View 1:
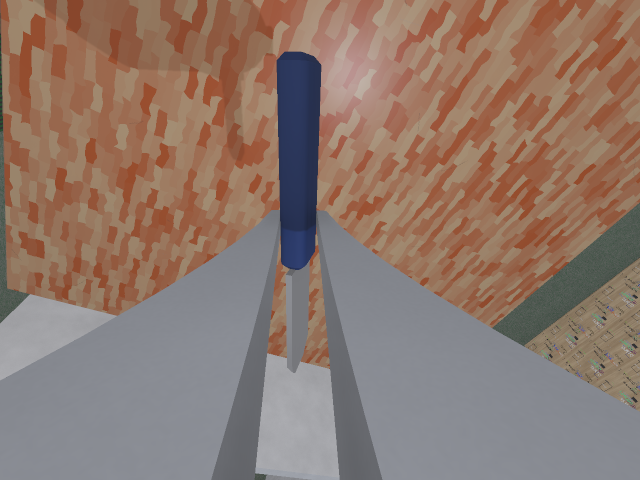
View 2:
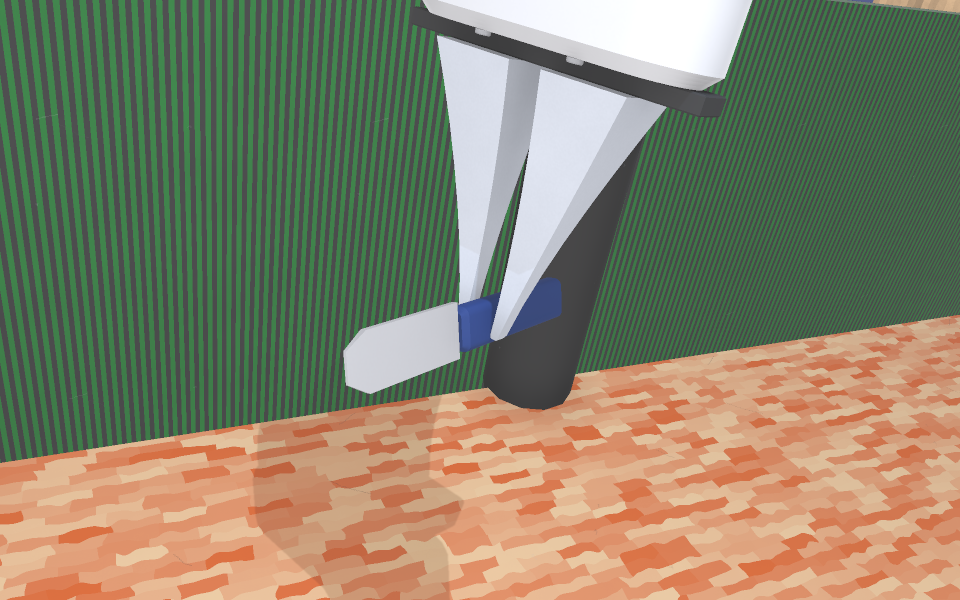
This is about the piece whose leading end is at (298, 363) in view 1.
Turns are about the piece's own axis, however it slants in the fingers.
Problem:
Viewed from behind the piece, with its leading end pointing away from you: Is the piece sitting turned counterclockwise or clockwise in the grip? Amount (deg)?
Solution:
Clockwise, 19°
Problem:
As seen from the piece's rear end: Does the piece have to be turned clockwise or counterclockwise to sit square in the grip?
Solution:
Counterclockwise
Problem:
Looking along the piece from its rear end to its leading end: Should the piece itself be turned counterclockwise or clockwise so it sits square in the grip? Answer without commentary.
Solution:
Counterclockwise
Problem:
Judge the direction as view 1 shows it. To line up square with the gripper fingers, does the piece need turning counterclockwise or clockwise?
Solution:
Counterclockwise
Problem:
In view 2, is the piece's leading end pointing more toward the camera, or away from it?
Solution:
Toward
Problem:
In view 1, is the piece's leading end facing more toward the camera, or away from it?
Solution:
Away
